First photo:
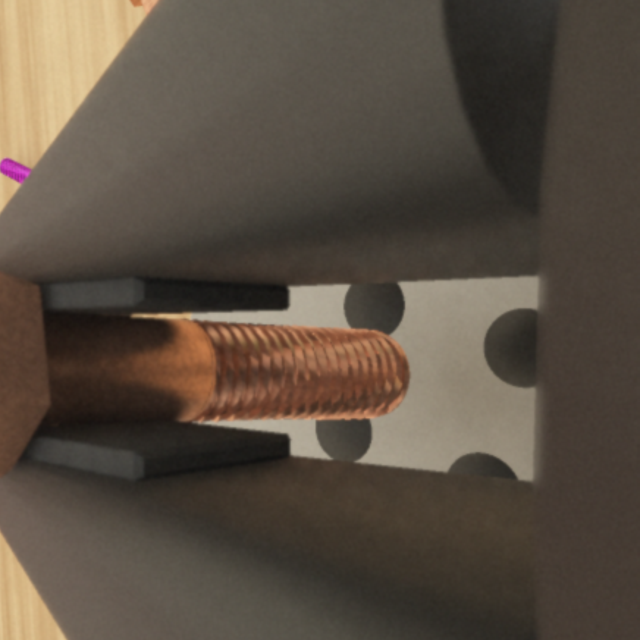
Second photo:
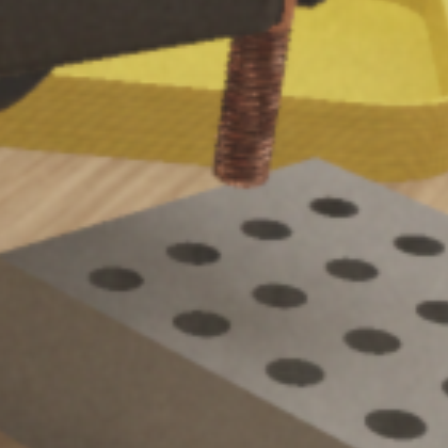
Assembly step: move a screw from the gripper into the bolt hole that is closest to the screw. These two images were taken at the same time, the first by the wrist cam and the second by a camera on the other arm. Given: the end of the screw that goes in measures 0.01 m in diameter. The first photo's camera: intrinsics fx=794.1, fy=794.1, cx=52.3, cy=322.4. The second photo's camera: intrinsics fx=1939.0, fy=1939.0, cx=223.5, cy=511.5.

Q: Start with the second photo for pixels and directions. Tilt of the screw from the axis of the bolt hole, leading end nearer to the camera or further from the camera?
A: Further
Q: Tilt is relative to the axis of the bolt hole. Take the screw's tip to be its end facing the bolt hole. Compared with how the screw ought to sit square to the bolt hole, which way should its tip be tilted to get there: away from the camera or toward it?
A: Toward it
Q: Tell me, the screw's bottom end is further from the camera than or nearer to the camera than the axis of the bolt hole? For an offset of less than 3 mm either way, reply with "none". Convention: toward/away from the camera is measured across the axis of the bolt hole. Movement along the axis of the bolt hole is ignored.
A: none
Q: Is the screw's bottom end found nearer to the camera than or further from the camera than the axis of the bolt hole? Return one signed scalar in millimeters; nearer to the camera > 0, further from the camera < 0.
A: -1
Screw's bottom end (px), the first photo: [373, 374]
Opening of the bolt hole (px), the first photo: [524, 348]
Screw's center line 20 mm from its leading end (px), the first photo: [241, 371]
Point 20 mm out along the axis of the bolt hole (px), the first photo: [438, 349]
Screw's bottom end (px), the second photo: [239, 175]
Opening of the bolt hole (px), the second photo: [202, 323]
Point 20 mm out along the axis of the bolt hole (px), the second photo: [211, 218]
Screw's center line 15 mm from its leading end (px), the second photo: [252, 93]
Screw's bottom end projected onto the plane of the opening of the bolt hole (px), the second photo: [225, 323]
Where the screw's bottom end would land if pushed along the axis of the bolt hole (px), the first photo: [498, 368]
